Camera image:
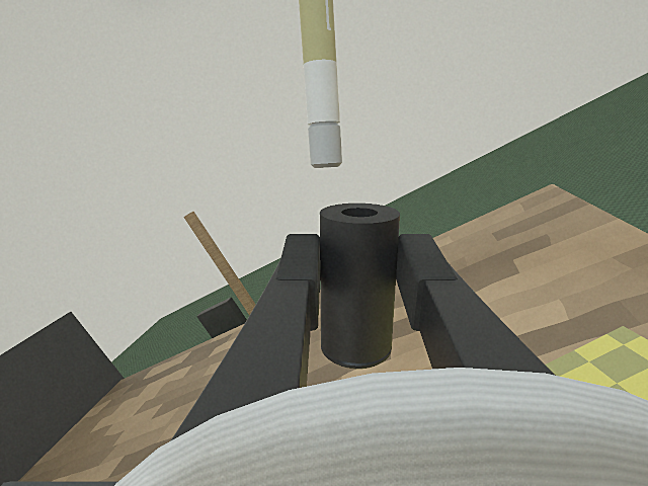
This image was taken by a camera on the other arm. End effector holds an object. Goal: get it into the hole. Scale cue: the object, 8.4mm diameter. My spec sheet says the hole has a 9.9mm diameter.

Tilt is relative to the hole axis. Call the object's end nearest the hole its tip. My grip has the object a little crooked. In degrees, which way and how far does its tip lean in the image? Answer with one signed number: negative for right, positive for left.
-4°
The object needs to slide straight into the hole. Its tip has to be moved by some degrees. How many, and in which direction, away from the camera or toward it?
8 degrees, away from the camera.
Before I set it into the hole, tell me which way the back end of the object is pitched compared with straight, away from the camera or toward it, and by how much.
Away from the camera by 8°
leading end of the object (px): (326, 167)
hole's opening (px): (359, 212)
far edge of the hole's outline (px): (358, 207)
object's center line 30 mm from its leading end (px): (318, 44)
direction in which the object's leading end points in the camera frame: [0.06, 0.98, 0.19]
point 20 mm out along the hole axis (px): (361, 135)
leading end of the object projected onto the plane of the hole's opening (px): (326, 211)
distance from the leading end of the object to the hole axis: 8.9 mm
